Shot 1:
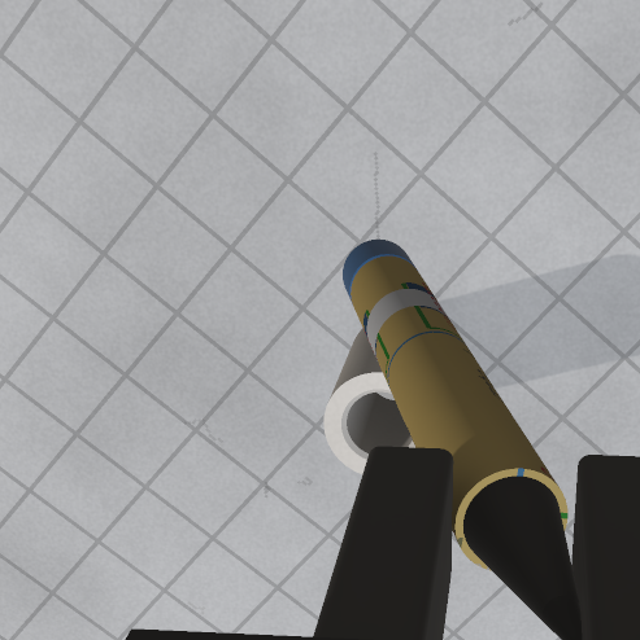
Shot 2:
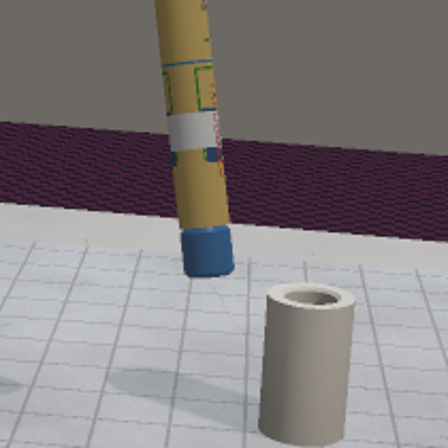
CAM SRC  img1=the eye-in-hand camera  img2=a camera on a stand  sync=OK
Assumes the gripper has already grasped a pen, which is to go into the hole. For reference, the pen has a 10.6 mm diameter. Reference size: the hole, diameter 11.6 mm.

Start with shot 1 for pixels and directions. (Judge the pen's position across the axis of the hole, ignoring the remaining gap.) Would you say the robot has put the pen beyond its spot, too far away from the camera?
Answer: No
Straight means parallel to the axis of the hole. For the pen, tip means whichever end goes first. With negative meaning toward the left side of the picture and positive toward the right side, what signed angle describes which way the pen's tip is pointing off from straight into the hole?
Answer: -14°
